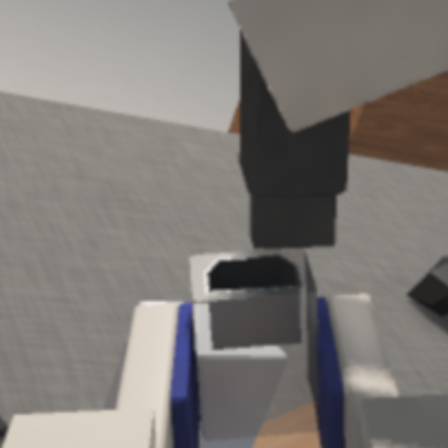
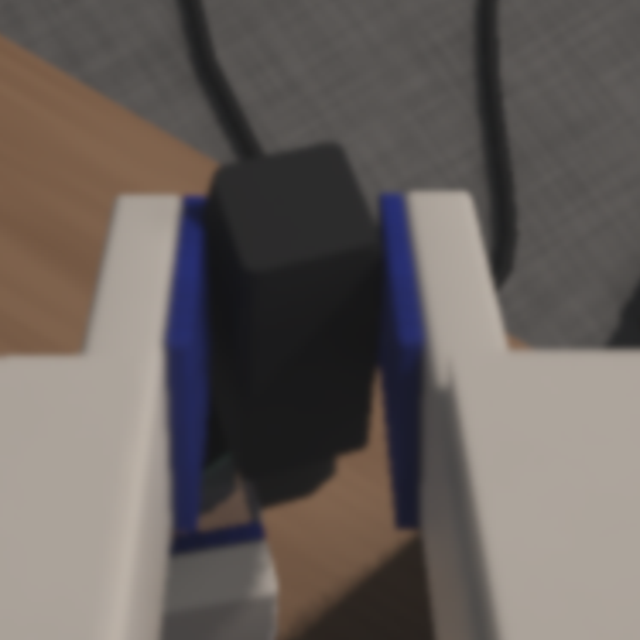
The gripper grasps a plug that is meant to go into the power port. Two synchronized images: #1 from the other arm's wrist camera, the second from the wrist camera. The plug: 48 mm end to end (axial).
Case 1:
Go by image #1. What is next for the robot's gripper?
Swing the plug's rear end 3° left, pivoting on its tip. Shift the plug 6.1 mm left and 11.3 mm closer to the camera. Then guide it straight in.
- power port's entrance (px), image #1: (251, 273)
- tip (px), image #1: (289, 236)
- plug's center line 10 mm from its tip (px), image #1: (291, 177)
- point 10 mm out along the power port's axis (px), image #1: (248, 211)
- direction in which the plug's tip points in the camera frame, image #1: [-0.01, 0.93, 0.37]
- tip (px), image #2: (285, 452)
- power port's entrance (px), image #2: (184, 426)
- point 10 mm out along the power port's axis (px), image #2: (179, 378)
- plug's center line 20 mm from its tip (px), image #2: (288, 361)
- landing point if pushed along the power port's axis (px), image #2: (285, 454)
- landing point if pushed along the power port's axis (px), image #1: (289, 239)

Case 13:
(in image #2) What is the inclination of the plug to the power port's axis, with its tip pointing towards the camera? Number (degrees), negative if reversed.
-3
